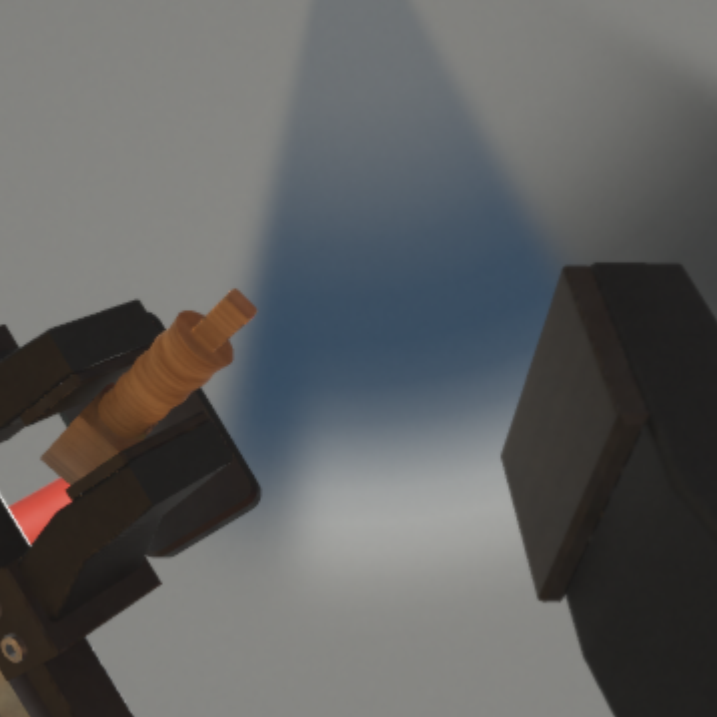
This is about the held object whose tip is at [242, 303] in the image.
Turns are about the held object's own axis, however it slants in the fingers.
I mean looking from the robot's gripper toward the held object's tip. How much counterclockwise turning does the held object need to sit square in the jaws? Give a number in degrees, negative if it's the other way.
18
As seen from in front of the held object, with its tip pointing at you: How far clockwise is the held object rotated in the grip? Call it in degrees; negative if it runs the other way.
-18
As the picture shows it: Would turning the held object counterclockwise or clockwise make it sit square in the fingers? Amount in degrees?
18 degrees clockwise
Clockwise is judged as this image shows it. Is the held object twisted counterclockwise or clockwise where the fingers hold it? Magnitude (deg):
18 degrees counterclockwise
